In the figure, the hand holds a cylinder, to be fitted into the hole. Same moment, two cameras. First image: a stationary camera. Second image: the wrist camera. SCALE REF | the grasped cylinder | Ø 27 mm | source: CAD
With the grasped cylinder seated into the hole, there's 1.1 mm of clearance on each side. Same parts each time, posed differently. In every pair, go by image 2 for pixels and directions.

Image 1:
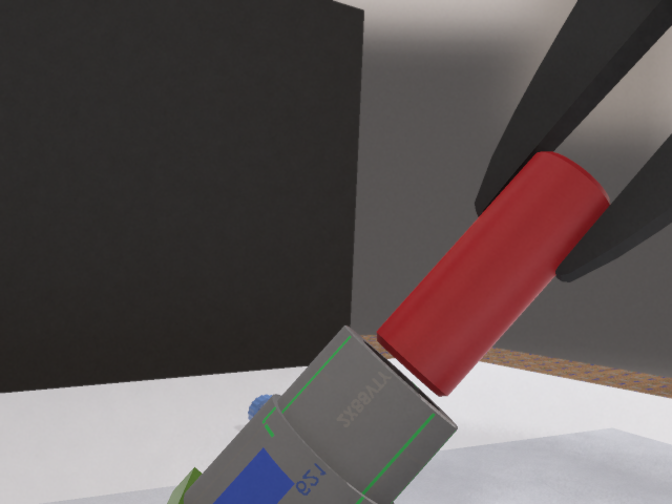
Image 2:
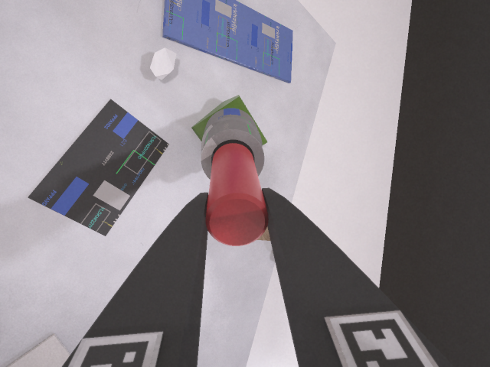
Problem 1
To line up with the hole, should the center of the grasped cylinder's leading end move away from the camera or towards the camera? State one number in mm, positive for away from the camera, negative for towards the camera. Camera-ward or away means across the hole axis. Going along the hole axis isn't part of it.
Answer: 0.0
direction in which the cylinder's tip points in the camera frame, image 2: [-0.06, -0.41, 0.91]

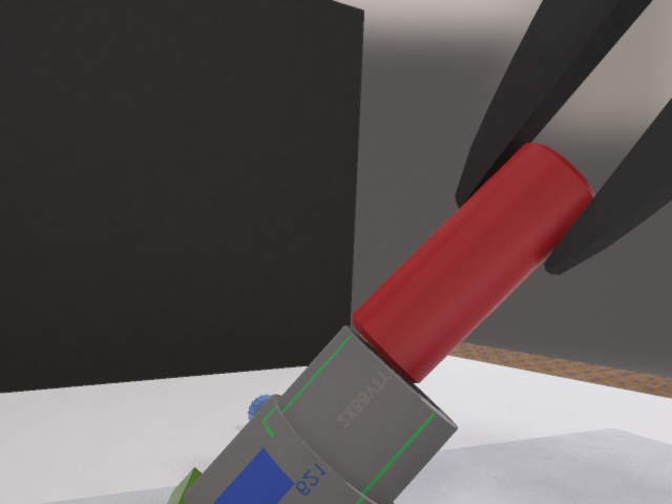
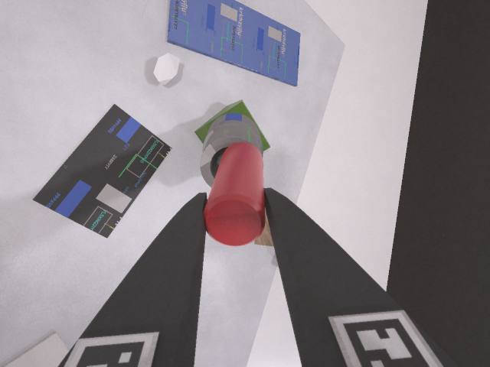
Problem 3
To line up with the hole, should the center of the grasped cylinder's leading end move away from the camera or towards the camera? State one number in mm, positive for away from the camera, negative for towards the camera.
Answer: +5.1
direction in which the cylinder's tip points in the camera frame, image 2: [0.05, -0.43, 0.90]
